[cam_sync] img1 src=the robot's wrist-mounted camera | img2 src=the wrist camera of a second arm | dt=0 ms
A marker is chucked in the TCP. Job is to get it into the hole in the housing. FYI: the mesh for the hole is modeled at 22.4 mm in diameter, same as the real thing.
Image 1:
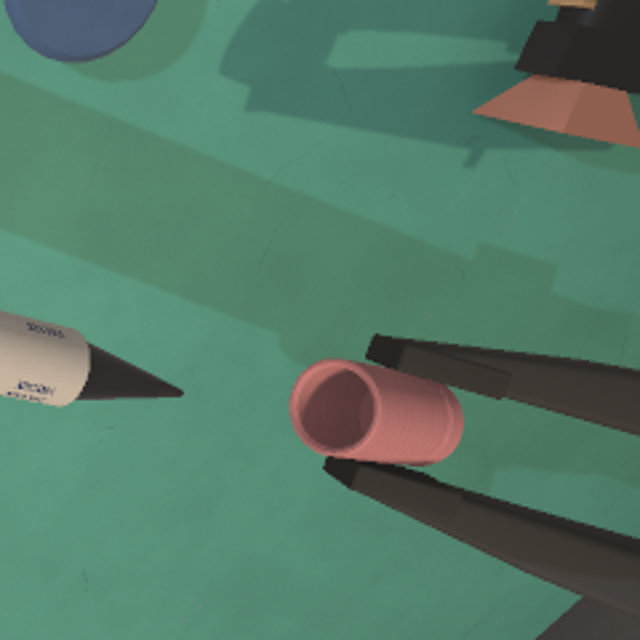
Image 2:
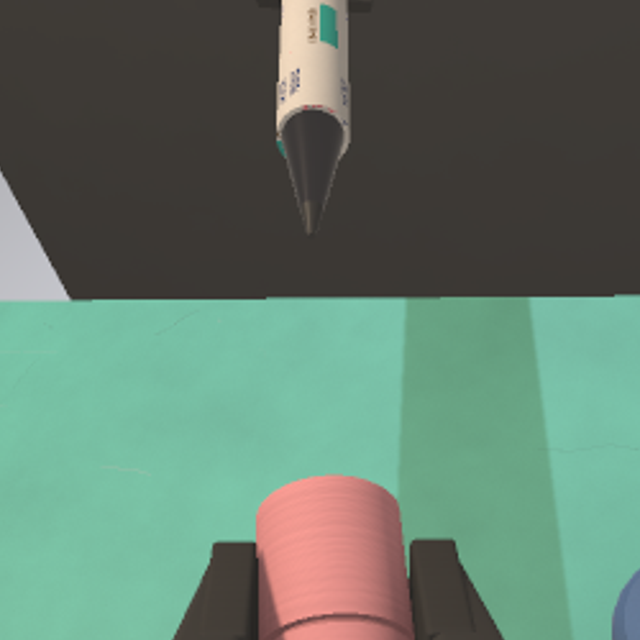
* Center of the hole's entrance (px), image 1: (331, 406)
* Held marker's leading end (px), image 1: (180, 393)
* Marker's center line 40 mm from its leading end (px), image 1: (39, 361)
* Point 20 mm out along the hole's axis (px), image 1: (278, 398)
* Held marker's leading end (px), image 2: (311, 236)
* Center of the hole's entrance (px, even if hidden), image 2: (327, 515)
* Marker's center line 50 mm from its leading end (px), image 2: (313, 94)
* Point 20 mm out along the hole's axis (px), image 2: (322, 432)
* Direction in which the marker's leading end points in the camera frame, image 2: [-0.01, 0.83, -0.55]
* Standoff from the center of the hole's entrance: 64.3 mm
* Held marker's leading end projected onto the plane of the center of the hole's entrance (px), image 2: (328, 480)
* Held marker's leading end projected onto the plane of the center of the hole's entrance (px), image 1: (369, 421)
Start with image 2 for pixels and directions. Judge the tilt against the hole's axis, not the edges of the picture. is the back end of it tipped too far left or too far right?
right
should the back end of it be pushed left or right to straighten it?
left
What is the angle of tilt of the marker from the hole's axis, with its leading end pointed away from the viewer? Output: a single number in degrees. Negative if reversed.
-0.2
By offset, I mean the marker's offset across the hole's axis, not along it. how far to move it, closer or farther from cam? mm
farther, 11.3 mm
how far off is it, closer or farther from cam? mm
closer, 11.3 mm
